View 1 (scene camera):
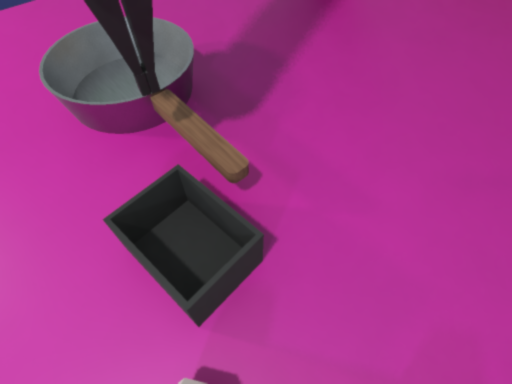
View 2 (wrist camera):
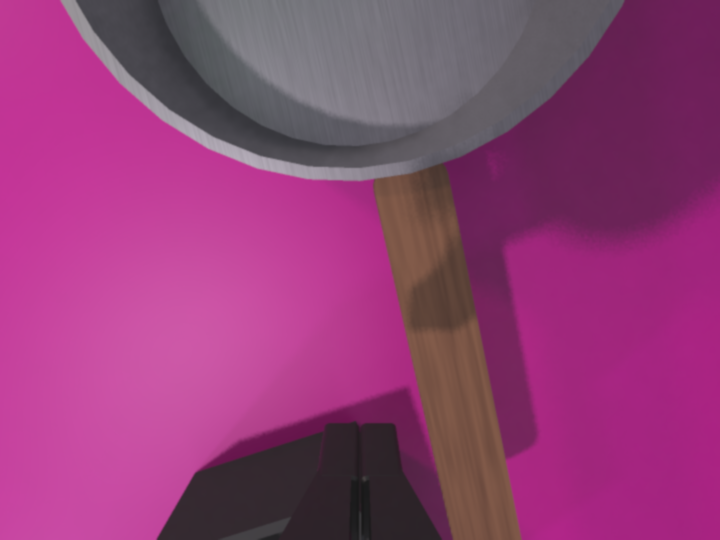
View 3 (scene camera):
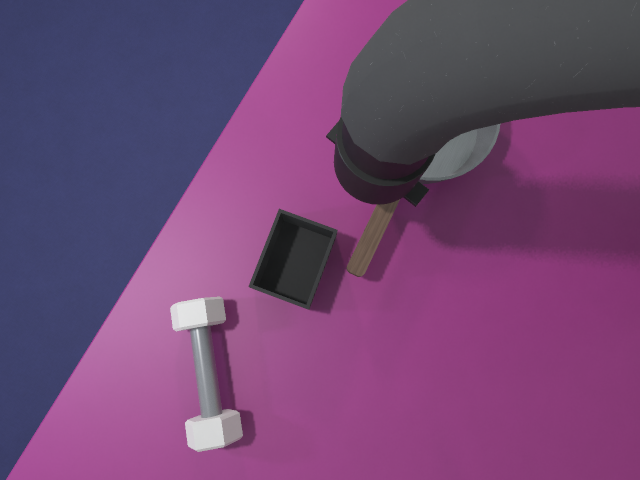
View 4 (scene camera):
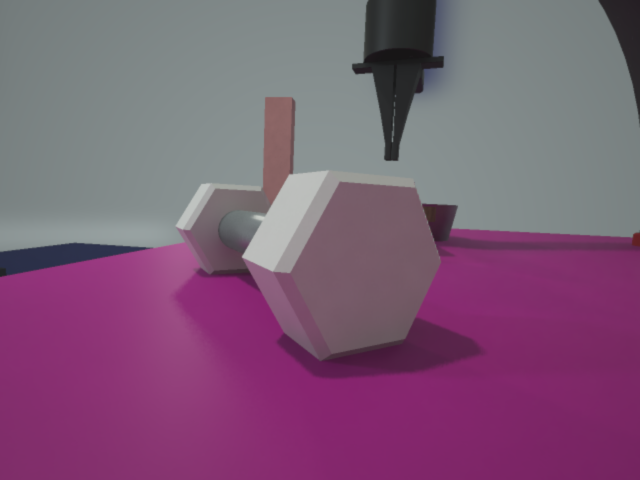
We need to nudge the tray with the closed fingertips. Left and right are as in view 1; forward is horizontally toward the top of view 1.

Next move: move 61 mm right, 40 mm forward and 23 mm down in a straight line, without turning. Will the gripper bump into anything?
No
